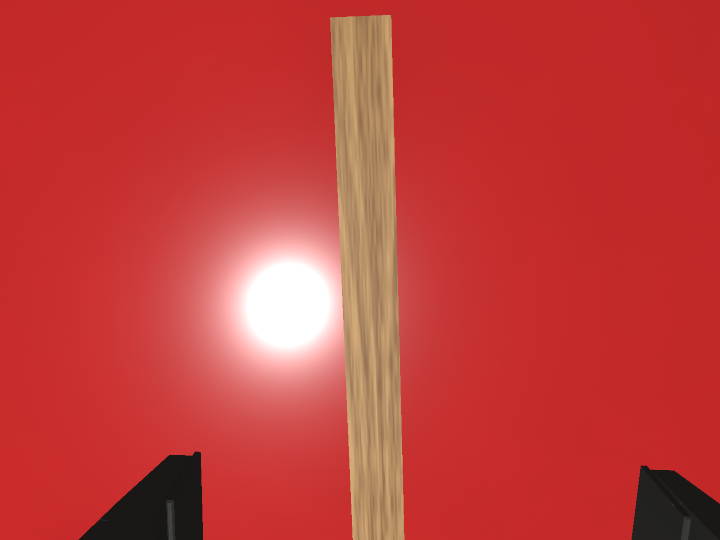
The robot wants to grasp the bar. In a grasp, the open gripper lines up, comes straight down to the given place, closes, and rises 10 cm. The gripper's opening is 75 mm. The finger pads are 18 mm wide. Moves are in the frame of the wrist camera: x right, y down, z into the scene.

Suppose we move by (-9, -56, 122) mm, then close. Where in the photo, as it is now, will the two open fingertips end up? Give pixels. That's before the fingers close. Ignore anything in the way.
(263, 227) and (464, 232)

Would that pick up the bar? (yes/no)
no

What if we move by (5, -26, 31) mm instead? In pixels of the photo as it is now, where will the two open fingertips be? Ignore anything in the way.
(258, 332) and (593, 342)

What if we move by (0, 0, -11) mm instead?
(184, 523) and (665, 539)

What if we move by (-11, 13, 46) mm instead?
(205, 481) and (505, 490)

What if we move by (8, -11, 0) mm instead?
(250, 432) and (683, 445)
